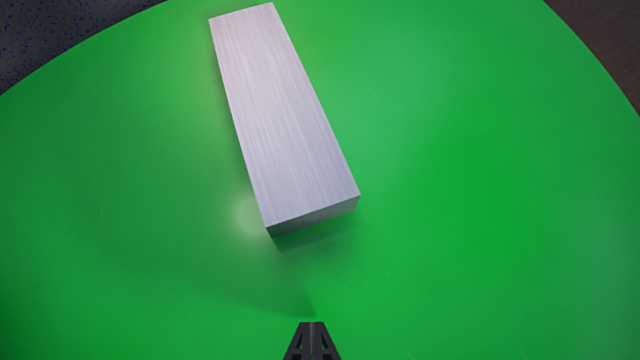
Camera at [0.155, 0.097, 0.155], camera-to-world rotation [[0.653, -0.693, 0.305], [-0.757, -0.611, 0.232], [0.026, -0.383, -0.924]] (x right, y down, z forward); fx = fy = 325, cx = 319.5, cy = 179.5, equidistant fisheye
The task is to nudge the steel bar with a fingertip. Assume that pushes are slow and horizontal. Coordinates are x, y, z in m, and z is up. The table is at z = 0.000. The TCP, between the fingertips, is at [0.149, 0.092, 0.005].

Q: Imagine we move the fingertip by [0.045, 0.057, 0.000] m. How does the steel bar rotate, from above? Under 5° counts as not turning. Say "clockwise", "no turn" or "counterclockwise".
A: no turn
